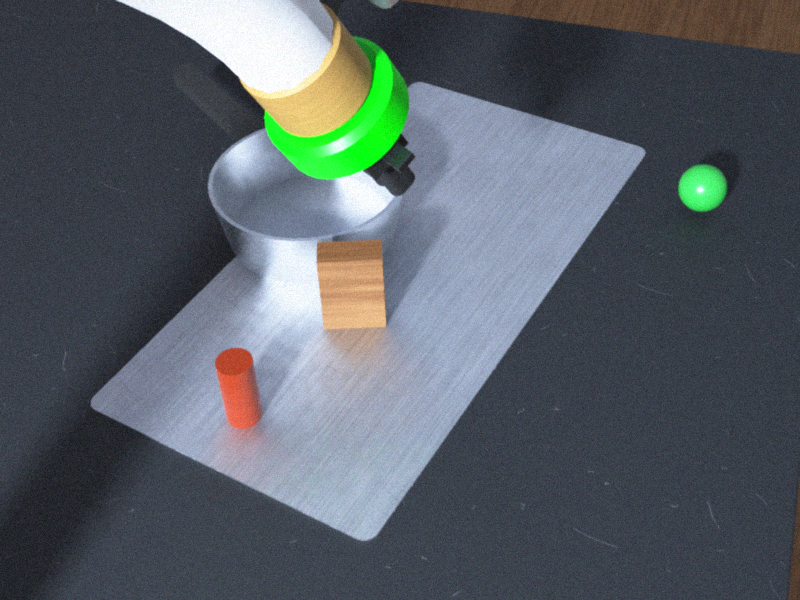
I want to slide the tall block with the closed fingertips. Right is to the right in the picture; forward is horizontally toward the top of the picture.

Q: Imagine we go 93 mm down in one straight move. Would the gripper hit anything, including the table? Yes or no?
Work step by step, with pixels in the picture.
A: Path of the gripper's tip: [396, 179] to [400, 283]
Height above the table: 163 mm to 70 mm
Nothing is in the way.
Answer: No
